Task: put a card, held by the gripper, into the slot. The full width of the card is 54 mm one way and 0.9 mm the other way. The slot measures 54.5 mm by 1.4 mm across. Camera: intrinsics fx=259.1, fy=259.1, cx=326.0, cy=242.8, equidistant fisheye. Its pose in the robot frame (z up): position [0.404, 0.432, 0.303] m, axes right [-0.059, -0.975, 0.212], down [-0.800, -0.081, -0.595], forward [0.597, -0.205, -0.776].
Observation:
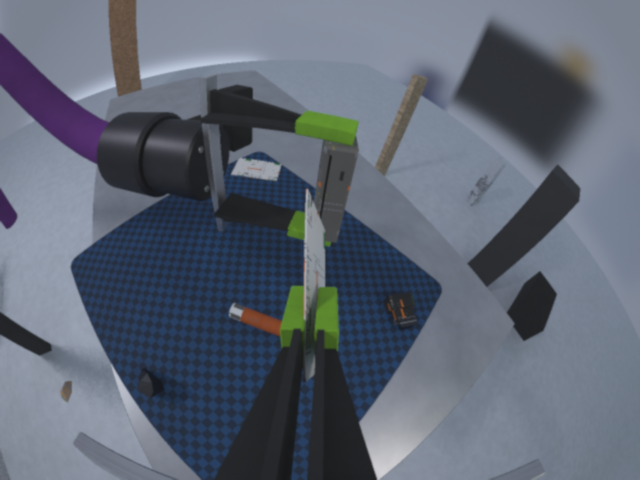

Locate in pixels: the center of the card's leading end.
(317, 212)
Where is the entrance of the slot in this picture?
(324, 194)
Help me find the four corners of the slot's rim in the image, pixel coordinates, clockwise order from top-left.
(329, 156), (332, 156), (320, 225), (317, 224)
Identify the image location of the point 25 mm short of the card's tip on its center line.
(316, 255)
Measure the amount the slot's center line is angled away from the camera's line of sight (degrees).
36
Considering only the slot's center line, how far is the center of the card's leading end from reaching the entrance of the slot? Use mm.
17.9 mm
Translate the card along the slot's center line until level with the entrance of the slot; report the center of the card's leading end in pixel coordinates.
(318, 194)
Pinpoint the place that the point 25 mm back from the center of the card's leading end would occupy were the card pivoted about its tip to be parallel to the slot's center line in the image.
(314, 244)
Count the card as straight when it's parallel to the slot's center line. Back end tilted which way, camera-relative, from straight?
Away from the camera.
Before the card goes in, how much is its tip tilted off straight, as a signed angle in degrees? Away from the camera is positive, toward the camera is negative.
-25°
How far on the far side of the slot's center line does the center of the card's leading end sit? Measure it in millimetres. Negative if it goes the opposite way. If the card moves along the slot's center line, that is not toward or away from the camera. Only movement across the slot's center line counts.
0.4
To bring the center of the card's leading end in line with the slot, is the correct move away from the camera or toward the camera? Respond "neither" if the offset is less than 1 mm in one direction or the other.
neither
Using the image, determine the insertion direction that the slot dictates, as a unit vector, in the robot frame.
[0.99, -0.11, -0.10]
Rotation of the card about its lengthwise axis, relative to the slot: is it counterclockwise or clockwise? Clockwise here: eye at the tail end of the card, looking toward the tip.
counterclockwise
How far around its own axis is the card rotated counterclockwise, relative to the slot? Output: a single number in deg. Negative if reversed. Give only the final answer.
16
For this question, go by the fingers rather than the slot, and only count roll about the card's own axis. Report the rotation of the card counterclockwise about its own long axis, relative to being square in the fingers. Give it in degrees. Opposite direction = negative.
8
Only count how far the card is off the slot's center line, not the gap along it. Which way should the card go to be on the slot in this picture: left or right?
right
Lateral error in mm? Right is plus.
-3.5 mm
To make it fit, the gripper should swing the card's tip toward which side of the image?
Right
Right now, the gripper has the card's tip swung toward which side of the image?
Left
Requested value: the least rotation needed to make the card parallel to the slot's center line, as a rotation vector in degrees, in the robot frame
[2, 24, -7]
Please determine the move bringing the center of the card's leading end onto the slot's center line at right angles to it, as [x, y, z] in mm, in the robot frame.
[-0.3, -3.4, 0.9]
